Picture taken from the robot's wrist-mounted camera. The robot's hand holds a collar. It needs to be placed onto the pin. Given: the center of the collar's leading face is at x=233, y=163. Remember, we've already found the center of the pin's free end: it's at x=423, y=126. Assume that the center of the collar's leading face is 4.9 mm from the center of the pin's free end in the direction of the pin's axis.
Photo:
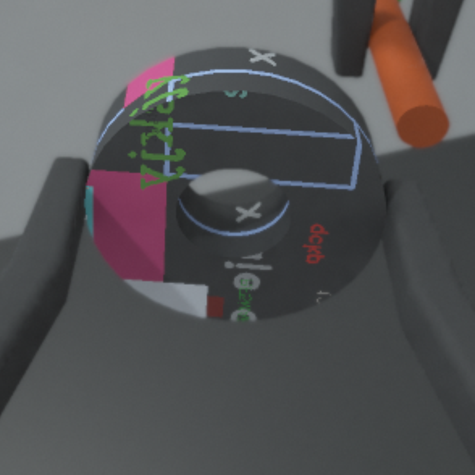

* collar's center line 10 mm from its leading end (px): x=233, y=205
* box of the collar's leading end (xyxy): [97, 45, 374, 265]
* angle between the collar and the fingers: 0 degrees
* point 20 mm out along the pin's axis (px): x=454, y=210
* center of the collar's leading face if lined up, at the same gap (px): x=430, y=145
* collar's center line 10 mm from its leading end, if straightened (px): x=235, y=205
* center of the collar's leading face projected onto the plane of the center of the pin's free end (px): x=232, y=144

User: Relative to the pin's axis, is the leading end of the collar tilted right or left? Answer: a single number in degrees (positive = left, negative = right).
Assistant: -2

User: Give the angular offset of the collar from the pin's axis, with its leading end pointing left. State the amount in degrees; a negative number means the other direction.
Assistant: -2

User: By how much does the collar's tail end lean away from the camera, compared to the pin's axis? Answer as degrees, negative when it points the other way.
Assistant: -1

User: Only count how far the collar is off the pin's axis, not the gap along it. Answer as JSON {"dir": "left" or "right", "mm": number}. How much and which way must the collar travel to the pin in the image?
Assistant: {"dir": "right", "mm": 32.3}
